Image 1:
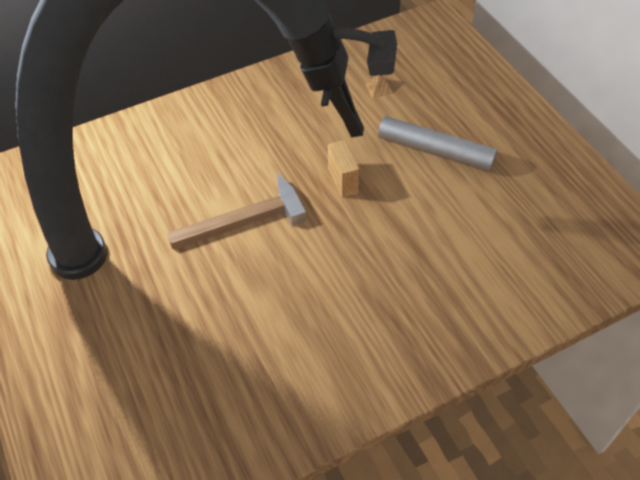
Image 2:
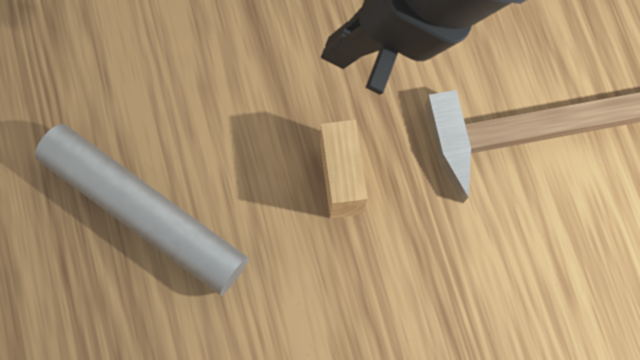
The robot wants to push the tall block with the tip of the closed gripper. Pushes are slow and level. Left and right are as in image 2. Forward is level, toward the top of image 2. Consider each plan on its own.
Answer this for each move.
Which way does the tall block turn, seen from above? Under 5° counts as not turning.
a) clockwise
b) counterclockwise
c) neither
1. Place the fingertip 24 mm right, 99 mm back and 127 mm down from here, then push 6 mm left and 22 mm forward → c
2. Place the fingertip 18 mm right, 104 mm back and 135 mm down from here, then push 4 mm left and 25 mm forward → c
